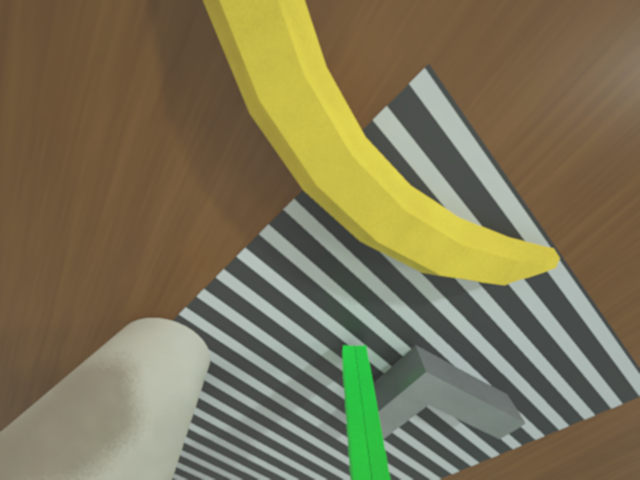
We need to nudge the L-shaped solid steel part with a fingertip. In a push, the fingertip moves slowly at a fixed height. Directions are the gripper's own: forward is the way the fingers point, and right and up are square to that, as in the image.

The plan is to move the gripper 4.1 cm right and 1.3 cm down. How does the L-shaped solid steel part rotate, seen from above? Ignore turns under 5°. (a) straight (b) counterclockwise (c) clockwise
c
